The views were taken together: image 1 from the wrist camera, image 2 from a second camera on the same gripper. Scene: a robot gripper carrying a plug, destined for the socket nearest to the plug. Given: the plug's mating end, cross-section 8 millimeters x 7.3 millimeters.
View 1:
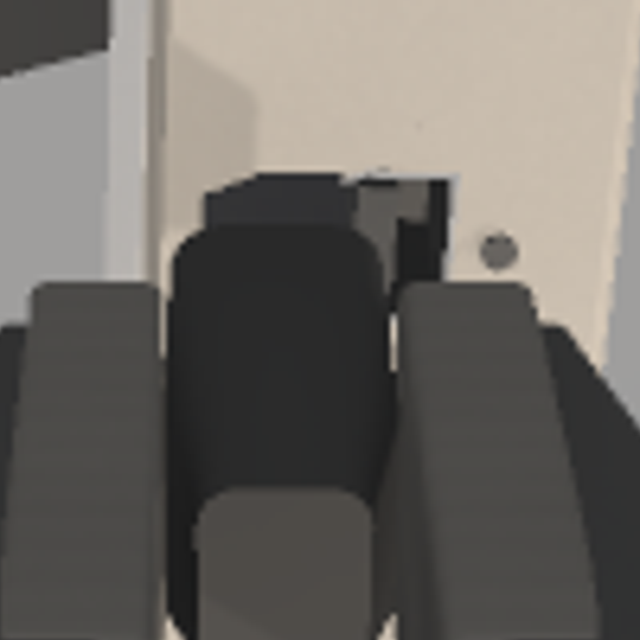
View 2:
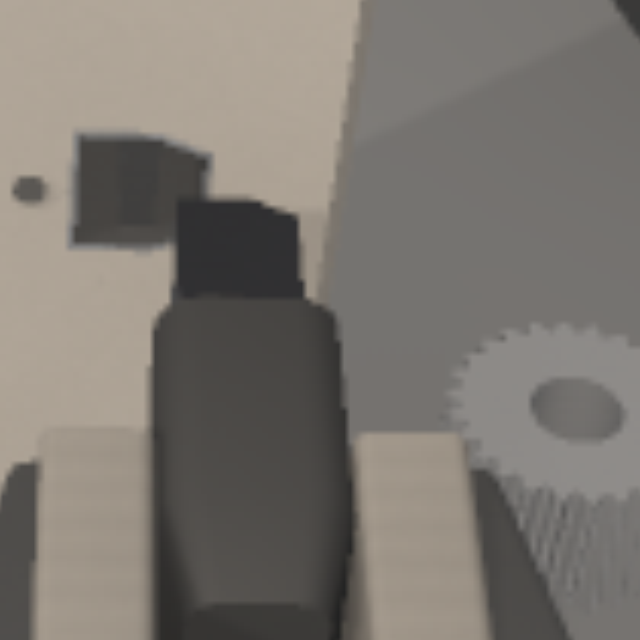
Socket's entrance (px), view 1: (375,247)
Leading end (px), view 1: (270,240)
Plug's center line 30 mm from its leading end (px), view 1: (282,552)
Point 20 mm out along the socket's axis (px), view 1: (398,437)
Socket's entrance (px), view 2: (139,193)
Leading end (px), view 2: (234,248)
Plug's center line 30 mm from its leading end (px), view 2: (251,625)
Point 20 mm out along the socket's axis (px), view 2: (139,425)
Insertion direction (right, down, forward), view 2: [0.01, -0.74, 0.68]
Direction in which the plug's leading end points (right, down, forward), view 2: [0.01, -0.74, 0.67]
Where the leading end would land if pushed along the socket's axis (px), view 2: (233,218)
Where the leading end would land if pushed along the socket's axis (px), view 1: (269,216)

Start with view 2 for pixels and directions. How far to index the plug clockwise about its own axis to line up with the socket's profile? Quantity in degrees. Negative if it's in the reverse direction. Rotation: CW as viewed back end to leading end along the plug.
2.0

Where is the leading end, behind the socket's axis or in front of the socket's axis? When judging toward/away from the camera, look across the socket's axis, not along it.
Behind

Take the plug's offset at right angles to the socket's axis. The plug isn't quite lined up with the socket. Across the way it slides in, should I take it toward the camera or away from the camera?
toward

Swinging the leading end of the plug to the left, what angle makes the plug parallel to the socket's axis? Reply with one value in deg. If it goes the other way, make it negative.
-0.2
